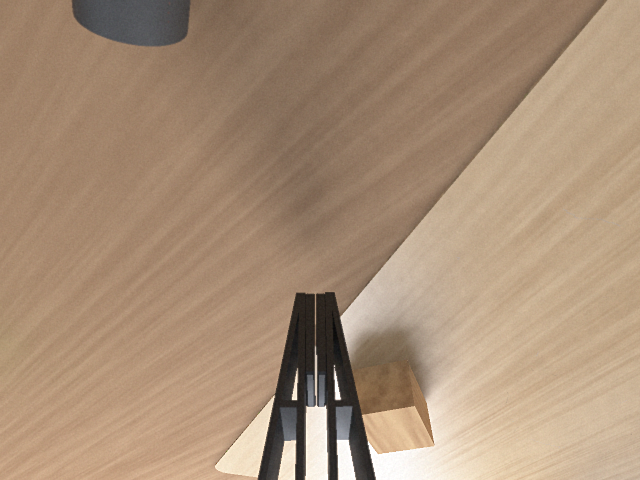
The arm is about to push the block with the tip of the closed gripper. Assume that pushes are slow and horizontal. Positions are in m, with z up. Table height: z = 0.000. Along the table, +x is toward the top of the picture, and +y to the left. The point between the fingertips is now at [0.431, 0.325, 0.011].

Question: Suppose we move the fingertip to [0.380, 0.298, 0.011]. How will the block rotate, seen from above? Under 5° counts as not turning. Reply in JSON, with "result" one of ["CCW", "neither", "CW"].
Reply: {"result": "CW"}

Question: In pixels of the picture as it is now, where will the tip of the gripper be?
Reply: [397, 400]
